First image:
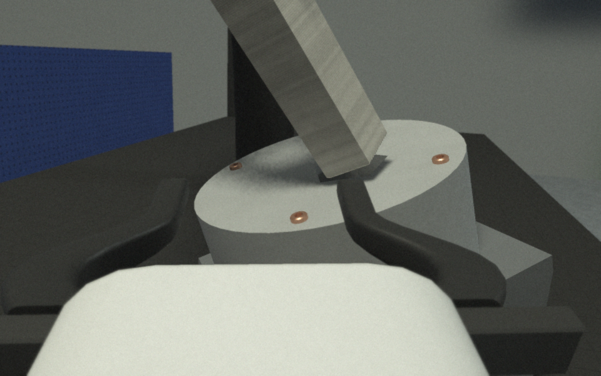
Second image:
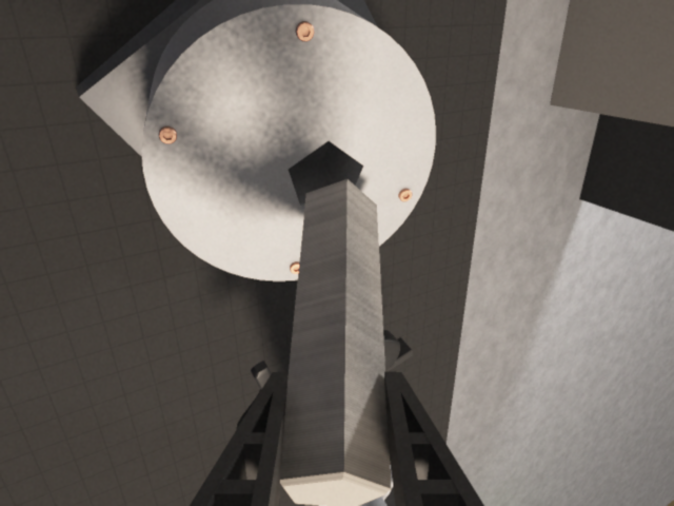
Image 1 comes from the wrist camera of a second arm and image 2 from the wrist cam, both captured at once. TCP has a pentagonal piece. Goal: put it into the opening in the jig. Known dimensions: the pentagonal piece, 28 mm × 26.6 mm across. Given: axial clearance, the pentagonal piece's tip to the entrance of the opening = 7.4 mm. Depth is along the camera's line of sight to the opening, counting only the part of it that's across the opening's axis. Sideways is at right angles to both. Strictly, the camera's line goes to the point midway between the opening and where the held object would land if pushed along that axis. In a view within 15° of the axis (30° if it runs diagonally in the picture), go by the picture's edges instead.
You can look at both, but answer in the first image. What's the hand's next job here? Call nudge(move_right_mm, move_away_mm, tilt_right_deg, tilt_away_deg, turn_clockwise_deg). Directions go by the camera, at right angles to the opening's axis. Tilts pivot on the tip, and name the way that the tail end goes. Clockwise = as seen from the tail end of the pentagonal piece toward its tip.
nudge(-2.7, 8.8, 17, 10, -5)
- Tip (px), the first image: (353, 154)
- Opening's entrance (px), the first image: (348, 166)
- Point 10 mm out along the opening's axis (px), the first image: (343, 142)
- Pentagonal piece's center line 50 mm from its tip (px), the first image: (283, 38)
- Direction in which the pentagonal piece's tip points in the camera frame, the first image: [0.51, 0.73, 0.46]
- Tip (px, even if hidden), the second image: (339, 205)
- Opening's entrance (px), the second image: (325, 179)
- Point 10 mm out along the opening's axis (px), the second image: (332, 191)
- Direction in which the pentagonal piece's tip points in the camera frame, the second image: [0.02, -0.75, 0.66]
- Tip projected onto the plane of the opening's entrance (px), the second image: (335, 196)
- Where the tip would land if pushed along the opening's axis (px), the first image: (357, 172)
